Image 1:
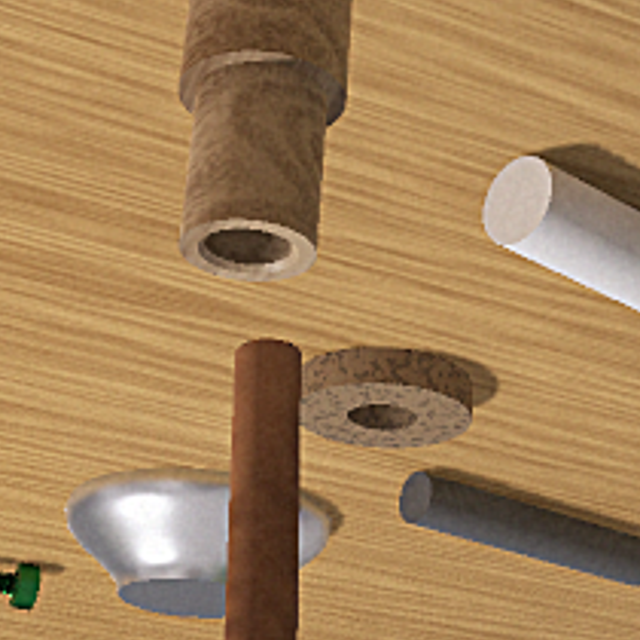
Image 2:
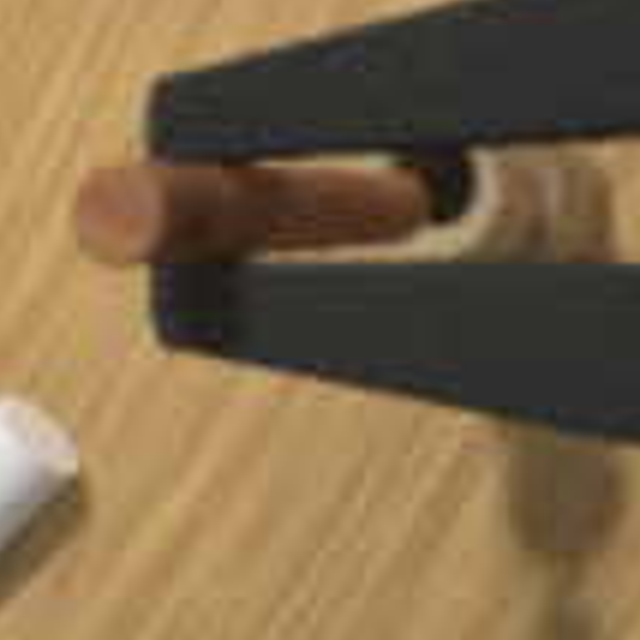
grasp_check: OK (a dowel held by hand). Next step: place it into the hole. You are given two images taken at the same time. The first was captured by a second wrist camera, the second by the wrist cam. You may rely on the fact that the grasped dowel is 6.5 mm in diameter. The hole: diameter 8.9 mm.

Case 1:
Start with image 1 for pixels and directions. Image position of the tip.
(268, 350)

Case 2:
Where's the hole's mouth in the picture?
(247, 251)

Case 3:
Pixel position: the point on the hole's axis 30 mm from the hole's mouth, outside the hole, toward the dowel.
(219, 550)

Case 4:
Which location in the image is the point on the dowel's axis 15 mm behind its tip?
(264, 502)

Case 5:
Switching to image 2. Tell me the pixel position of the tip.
(395, 207)

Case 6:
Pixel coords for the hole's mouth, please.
(431, 182)

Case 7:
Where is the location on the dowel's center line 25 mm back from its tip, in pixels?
(303, 209)

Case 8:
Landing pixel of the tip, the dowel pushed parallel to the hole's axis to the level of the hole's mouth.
(426, 212)

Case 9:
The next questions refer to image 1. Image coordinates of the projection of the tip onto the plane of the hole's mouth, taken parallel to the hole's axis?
(276, 253)

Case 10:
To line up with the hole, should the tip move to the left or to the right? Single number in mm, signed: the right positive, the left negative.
-2.9

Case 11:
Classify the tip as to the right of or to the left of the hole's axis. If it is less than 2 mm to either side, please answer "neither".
Right

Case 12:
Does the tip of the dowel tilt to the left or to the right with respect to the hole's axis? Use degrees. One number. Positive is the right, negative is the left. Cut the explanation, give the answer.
-3

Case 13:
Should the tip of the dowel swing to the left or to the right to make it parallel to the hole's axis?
Right

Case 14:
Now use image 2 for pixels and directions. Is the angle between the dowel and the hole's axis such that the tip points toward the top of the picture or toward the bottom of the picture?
Up

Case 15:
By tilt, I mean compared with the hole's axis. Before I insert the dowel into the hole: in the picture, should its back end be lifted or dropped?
Lifted
